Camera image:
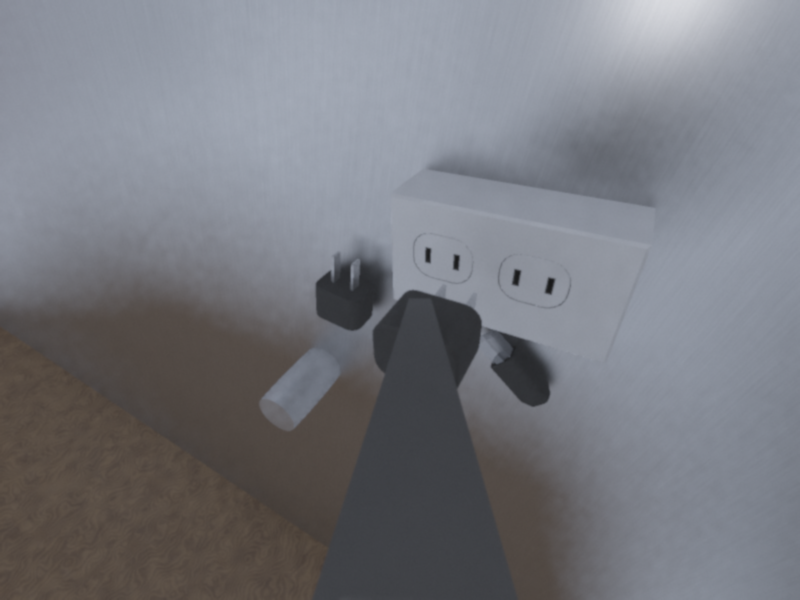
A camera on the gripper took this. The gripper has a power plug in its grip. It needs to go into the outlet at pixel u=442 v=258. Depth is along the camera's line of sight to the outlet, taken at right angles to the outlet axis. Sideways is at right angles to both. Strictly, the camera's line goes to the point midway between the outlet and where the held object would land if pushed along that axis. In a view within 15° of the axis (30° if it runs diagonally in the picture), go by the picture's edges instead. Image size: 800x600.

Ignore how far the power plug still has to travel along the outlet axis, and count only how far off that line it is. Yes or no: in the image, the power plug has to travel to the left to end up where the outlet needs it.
Yes

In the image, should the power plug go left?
Yes

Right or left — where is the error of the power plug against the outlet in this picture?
Right
